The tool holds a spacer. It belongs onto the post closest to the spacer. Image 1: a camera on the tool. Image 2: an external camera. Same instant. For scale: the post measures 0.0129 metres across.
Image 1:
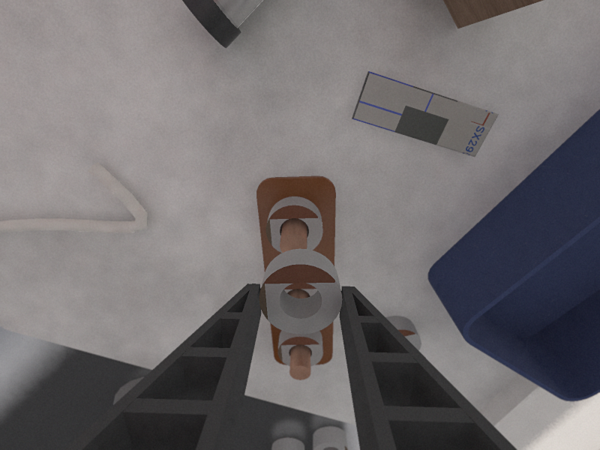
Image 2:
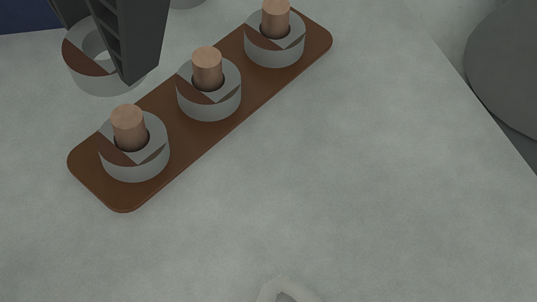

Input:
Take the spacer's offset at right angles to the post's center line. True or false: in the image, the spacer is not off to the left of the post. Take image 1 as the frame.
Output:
True
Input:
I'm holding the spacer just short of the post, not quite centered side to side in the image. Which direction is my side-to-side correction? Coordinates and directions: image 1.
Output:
Leftward.
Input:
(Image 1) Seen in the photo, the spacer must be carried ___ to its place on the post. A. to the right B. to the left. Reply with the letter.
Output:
B
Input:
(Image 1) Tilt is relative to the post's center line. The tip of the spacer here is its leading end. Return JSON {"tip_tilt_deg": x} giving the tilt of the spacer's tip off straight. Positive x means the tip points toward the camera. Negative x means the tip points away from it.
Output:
{"tip_tilt_deg": -5}
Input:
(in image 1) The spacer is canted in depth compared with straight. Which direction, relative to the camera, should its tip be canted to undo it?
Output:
Toward the camera
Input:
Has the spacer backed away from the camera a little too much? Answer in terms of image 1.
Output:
Yes
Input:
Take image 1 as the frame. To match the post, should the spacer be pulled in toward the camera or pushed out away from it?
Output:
Pulled in
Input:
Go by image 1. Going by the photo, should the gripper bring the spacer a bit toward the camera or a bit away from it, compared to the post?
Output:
A bit toward the camera, 1.0 mm.
